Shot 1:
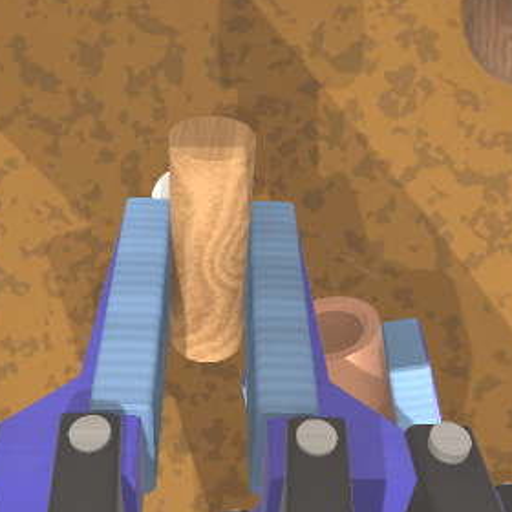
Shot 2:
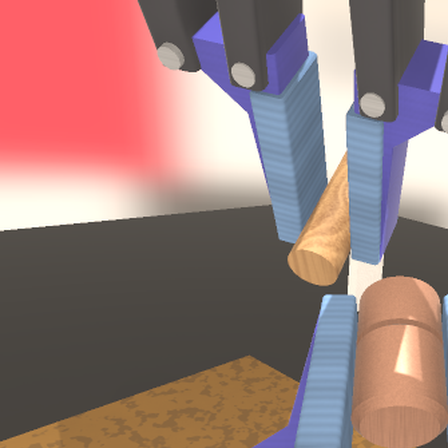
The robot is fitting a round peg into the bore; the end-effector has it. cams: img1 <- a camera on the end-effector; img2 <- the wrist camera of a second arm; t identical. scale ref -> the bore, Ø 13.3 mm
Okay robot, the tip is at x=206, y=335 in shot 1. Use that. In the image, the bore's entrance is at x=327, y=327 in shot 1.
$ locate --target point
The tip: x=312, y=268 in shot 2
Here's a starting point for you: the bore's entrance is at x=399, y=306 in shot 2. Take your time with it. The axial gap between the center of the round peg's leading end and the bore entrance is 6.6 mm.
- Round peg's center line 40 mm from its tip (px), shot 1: x=212, y=146
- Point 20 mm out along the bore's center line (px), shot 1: x=307, y=236
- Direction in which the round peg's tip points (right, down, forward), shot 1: [-0.05, 0.78, 0.63]
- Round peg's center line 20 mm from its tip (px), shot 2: x=341, y=211
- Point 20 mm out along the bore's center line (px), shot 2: x=399, y=252
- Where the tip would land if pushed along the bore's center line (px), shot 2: x=309, y=287
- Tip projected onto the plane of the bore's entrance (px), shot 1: x=215, y=363
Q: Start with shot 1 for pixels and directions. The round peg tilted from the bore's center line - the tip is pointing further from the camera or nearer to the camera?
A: Further
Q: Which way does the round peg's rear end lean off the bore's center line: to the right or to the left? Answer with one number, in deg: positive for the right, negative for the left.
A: 14.7
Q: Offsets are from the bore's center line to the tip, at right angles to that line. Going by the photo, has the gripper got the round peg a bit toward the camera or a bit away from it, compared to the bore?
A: A bit toward the camera, 1.9 mm.
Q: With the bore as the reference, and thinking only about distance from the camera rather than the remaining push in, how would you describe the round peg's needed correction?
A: Further from the camera
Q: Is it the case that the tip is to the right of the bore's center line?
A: No
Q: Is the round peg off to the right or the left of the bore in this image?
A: The left
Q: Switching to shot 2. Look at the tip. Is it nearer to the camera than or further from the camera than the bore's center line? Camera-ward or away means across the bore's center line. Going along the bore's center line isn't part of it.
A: Nearer
